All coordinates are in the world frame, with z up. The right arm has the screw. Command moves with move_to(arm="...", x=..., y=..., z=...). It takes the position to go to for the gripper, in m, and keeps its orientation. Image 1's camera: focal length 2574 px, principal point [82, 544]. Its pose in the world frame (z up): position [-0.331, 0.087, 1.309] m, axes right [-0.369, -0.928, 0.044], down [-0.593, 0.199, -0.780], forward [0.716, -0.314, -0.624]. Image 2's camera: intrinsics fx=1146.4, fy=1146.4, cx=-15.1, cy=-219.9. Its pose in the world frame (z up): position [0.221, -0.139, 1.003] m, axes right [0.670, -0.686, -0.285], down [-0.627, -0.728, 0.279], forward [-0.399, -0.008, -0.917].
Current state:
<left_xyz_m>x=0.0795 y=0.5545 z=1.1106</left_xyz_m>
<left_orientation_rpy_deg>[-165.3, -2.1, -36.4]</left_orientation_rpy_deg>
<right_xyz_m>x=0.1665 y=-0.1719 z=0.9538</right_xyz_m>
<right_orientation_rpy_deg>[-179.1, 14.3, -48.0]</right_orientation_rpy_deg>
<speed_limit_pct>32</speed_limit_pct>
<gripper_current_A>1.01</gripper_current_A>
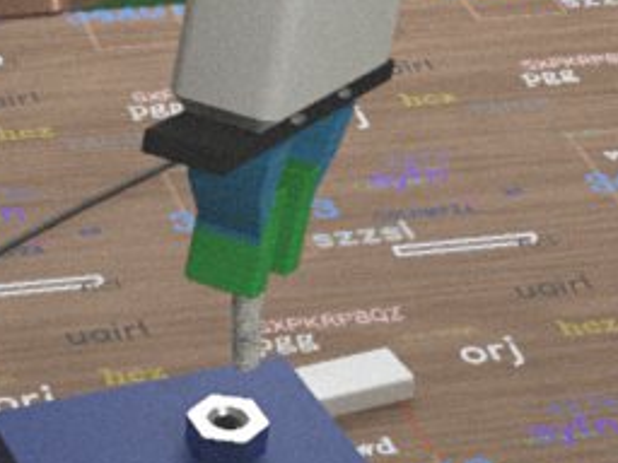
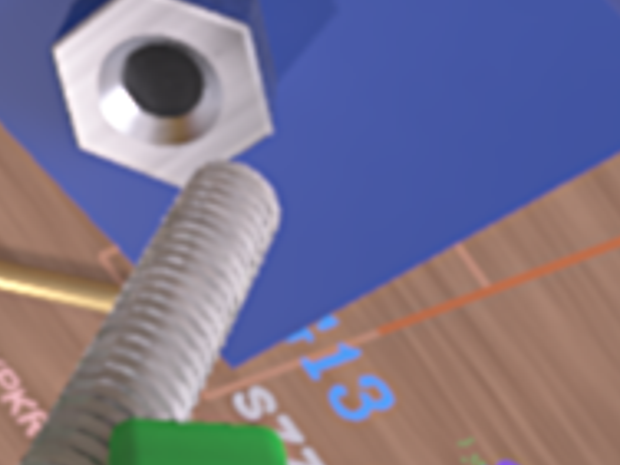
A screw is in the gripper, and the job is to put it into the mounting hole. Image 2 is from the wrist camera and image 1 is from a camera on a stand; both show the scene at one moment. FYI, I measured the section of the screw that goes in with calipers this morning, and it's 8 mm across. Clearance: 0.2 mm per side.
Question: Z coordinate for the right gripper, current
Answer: 0.9538

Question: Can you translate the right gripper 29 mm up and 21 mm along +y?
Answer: move_to(arm="right", x=0.1665, y=-0.1509, z=0.9828)

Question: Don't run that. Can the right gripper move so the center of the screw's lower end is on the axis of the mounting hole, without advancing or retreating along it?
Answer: move_to(arm="right", x=0.1612, y=-0.1655, z=0.9538)
